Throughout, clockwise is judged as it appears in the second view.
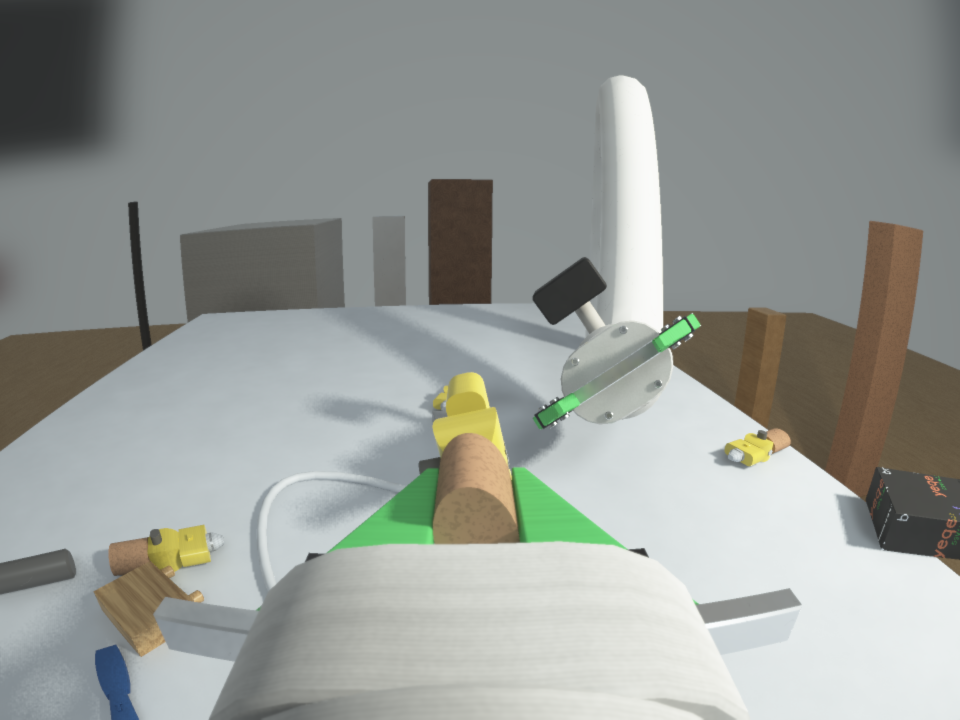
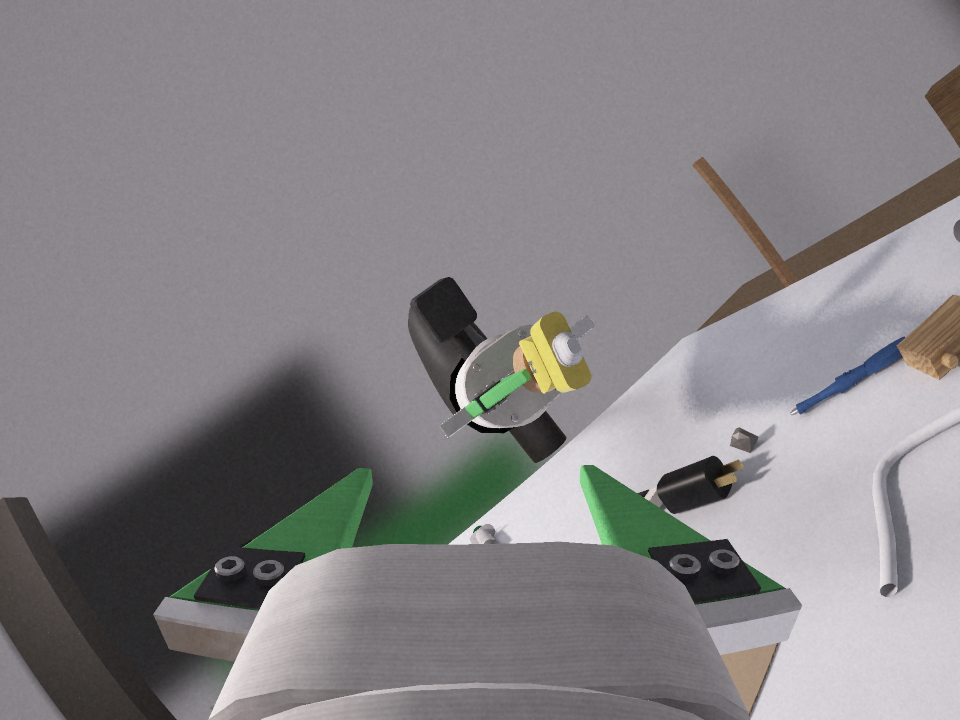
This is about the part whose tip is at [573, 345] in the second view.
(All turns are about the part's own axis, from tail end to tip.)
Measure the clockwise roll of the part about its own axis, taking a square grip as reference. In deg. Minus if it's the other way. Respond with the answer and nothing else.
12
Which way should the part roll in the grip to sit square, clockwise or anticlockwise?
anticlockwise
